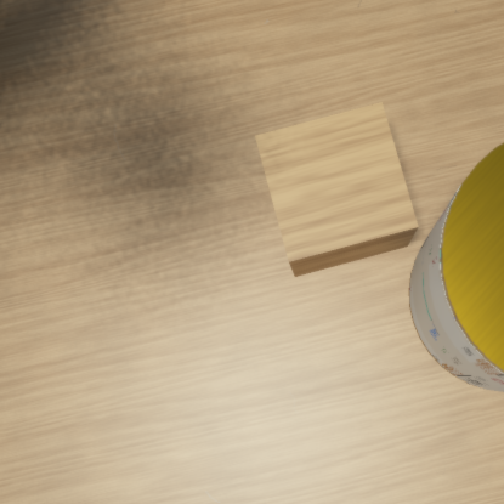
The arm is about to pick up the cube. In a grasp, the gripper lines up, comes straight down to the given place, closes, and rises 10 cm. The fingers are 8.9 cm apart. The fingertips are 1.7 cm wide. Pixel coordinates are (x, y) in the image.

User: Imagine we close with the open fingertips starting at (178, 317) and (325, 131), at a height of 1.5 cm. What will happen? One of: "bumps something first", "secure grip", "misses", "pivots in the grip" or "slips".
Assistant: bumps something first
